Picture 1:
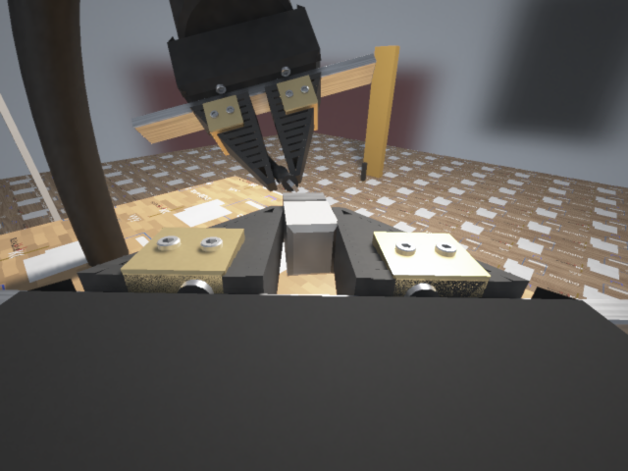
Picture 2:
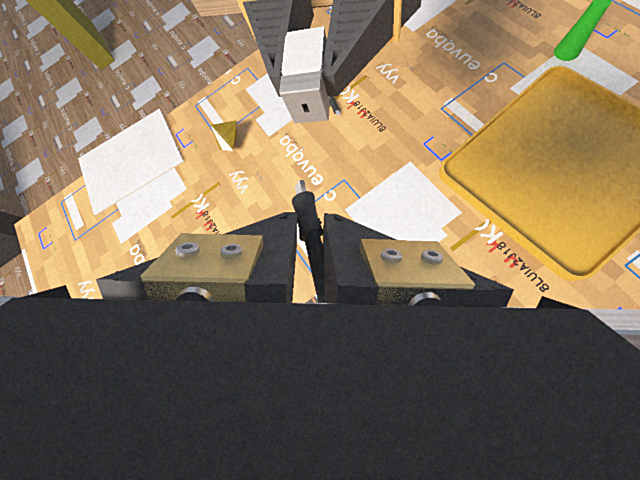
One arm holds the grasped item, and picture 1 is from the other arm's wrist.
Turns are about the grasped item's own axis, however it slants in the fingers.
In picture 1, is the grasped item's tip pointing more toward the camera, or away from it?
toward
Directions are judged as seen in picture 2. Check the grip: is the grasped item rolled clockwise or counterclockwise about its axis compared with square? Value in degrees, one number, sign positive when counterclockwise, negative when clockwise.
-22
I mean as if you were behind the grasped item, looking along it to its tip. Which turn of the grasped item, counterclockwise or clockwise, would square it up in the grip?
counterclockwise
